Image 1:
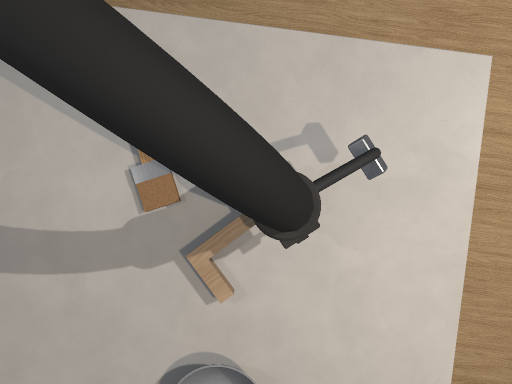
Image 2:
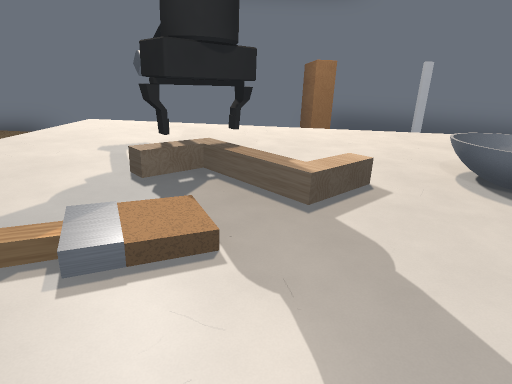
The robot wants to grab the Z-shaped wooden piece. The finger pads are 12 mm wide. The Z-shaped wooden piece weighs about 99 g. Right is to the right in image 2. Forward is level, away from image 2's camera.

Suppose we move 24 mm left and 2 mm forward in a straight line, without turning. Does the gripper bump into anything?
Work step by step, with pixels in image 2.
Path of the gripper's tip: (201, 131) to (178, 130)
Height above the table: 31 mm to 31 mm
Nothing is in the way.
Answer: No.
